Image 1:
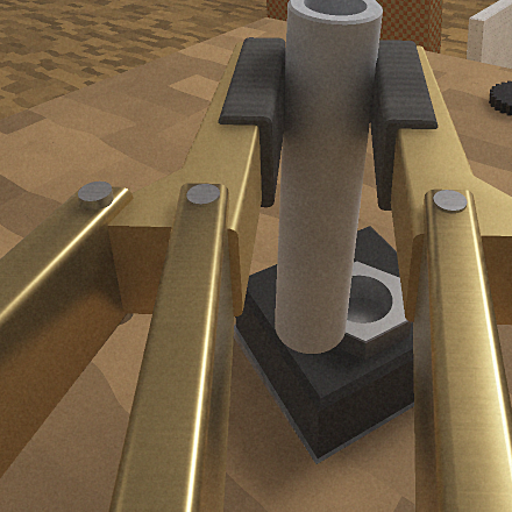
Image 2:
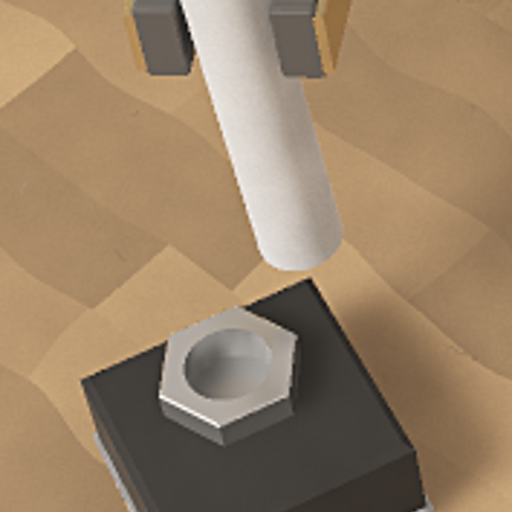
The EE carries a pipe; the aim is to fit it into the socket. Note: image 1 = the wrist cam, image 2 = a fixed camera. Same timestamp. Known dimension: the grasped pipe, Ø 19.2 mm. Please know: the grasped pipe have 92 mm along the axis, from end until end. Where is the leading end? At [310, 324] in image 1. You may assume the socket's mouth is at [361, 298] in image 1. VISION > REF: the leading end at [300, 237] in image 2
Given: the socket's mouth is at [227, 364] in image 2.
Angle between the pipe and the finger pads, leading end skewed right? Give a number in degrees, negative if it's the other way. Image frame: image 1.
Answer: -3
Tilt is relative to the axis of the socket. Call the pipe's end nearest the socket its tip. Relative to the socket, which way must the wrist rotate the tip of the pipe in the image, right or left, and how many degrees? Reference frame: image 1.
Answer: Right, 3 degrees
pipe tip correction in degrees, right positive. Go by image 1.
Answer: 3
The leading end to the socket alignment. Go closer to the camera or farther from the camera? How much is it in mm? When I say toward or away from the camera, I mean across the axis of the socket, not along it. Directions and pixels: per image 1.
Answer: 24.8 mm farther
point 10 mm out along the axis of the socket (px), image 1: [362, 274]
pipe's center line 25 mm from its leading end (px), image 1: [315, 254]
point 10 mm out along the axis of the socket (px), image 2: [220, 336]
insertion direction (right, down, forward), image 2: [0.12, 0.65, 0.75]
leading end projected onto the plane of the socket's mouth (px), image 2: [310, 280]
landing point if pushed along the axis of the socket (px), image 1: [310, 362]
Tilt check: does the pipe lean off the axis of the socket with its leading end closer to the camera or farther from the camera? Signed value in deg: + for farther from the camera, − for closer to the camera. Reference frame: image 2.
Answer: -1
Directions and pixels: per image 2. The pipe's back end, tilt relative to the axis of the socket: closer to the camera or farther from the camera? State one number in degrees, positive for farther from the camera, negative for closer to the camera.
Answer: 1
